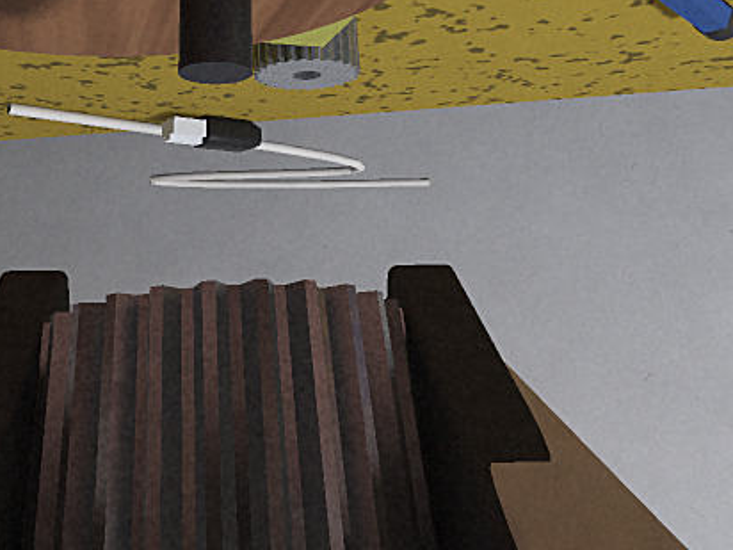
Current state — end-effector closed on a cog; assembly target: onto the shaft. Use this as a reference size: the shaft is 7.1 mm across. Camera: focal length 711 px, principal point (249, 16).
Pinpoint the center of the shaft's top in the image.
(215, 73)
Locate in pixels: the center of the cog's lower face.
(224, 325)
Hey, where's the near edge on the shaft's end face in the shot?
(215, 61)
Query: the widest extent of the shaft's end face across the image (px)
74
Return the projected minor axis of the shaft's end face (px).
22
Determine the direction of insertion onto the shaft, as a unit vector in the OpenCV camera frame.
[-0.02, -0.93, 0.37]
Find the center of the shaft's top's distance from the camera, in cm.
6.8 cm
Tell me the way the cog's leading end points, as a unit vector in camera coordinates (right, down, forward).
[-0.06, -0.82, 0.57]
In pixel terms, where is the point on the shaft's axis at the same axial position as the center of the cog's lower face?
(215, 324)
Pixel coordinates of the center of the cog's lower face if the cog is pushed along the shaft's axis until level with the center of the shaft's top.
(223, 58)
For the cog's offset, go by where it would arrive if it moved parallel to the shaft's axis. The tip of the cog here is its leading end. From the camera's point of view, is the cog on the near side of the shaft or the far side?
The near side.
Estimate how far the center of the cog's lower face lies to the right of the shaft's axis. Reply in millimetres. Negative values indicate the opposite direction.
0.8
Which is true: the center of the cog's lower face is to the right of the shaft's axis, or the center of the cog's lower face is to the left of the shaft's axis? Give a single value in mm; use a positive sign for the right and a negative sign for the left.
0.8
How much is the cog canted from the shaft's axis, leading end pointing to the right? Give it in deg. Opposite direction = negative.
-2
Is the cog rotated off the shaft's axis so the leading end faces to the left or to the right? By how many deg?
2° left
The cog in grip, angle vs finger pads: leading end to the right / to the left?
left
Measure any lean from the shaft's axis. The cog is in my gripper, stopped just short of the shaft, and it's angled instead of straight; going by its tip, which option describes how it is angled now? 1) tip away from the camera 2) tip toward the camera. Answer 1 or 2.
1
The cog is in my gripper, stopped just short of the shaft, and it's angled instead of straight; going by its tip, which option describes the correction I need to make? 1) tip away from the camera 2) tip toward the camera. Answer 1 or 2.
2
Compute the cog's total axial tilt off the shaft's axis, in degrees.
13
